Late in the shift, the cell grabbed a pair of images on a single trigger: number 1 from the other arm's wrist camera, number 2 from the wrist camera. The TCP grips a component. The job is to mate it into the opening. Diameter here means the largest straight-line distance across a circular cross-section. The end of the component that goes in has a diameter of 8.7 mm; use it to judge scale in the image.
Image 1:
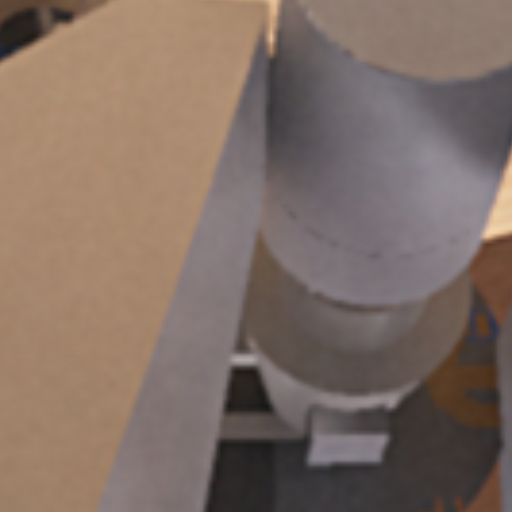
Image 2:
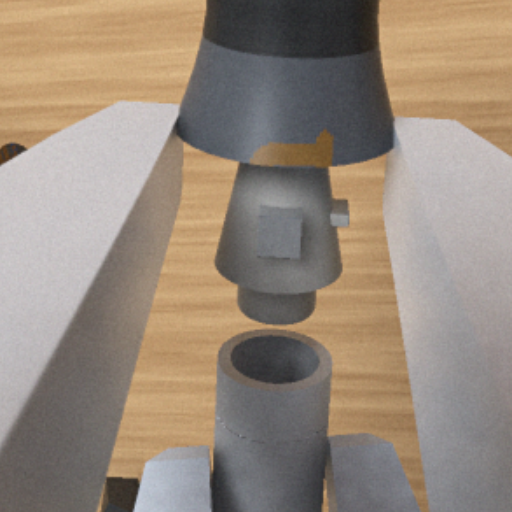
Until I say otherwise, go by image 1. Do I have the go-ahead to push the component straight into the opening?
Yes. It's lined up and straight, so push it straight in.
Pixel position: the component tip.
(362, 244)
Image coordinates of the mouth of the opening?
(371, 194)
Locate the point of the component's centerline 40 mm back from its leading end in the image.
(303, 483)
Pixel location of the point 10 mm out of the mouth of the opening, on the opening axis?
(352, 271)
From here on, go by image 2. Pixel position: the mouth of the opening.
(274, 358)
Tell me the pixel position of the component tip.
(276, 306)
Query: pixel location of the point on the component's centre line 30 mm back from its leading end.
(290, 37)
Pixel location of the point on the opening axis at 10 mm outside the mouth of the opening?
(279, 275)
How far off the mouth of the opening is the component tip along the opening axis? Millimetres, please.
6.3 mm
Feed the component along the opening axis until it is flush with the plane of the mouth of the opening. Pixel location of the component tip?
(273, 358)
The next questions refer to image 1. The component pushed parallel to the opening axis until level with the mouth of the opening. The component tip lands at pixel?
(375, 193)
